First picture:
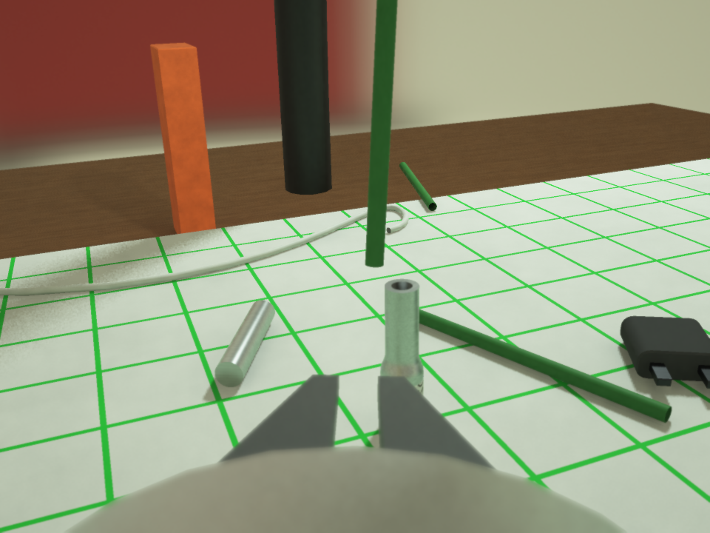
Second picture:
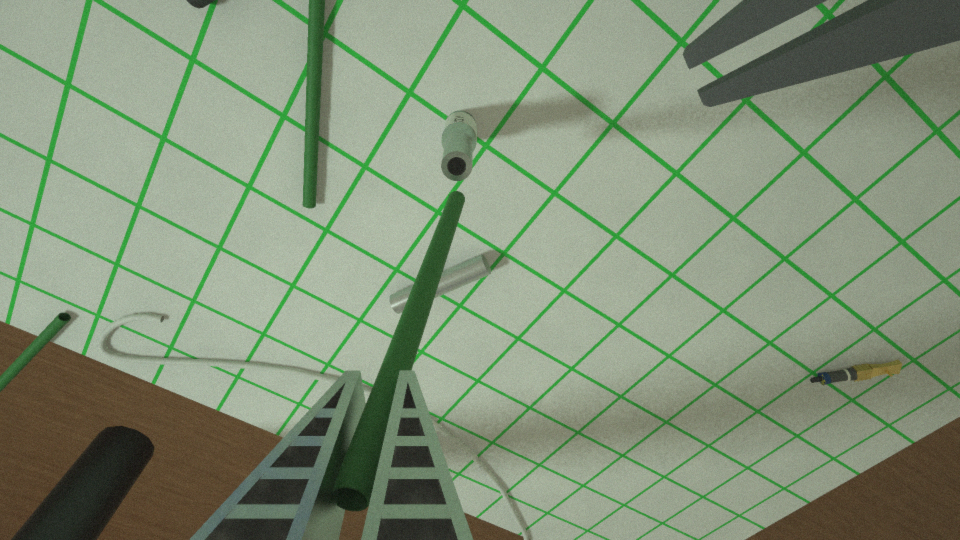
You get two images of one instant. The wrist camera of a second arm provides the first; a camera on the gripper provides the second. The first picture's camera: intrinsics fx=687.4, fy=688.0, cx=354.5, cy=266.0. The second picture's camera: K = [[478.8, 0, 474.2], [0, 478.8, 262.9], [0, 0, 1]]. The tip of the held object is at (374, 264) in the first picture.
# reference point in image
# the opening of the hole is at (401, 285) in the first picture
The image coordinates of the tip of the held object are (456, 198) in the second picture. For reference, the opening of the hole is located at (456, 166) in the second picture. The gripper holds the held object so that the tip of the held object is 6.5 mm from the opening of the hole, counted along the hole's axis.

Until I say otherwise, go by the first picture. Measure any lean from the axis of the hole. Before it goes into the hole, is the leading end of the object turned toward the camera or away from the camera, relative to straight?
toward

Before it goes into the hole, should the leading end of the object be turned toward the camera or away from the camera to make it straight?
away

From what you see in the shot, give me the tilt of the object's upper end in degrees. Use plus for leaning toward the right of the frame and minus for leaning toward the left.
3.4°

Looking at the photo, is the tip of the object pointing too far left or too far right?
It's pointing too far left.

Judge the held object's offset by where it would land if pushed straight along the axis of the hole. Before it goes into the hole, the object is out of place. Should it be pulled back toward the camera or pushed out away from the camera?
Pulled back
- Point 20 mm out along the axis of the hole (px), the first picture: (402, 239)
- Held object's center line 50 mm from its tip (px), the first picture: (380, 142)
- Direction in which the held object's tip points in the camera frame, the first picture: [-0.04, 0.95, 0.30]
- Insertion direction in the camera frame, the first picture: [0.03, 0.93, 0.38]
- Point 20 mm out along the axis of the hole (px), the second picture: (455, 182)
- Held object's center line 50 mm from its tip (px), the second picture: (438, 251)
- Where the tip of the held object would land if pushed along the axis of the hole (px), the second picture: (457, 193)
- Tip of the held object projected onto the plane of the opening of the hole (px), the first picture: (374, 279)
